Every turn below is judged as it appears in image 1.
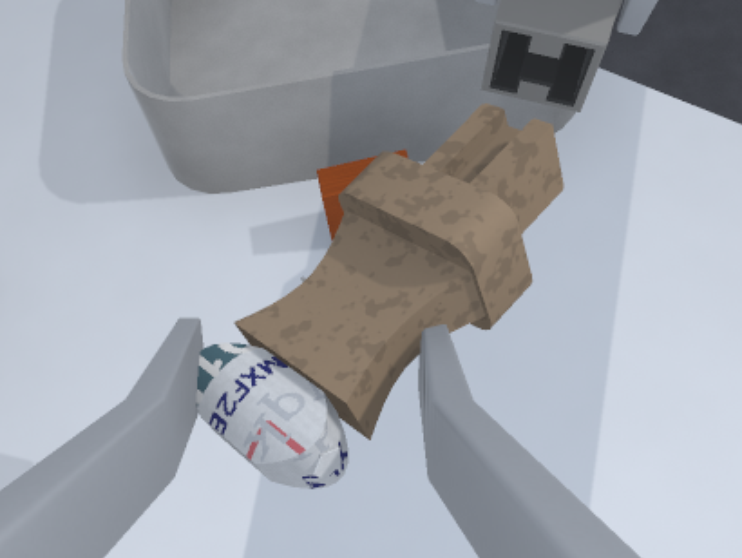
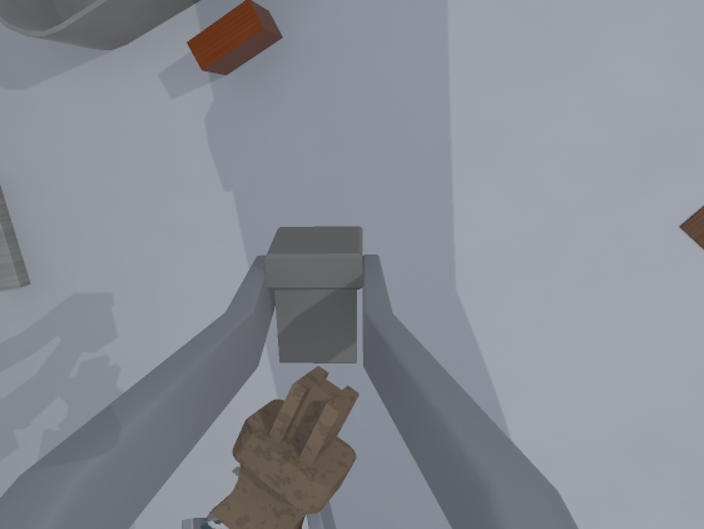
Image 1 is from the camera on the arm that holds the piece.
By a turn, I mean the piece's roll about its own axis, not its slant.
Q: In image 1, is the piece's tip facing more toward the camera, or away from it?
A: Away
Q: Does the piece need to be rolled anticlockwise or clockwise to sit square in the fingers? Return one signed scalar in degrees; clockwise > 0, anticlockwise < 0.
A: 24
